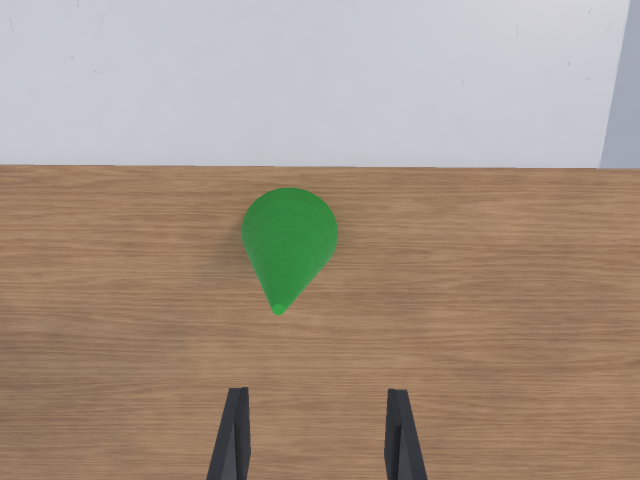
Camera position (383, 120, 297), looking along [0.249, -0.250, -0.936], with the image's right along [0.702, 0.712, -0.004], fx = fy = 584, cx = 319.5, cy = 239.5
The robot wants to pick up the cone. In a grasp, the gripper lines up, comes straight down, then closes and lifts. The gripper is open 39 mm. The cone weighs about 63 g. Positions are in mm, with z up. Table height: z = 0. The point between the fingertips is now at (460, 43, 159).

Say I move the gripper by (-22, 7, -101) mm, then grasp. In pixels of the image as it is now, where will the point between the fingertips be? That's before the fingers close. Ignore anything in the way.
(295, 234)

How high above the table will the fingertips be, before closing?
57 mm

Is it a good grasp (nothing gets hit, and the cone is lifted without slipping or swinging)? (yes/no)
no

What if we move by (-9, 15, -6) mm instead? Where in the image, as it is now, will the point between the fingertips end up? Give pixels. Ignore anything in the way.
(331, 358)

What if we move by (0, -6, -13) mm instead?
(304, 405)
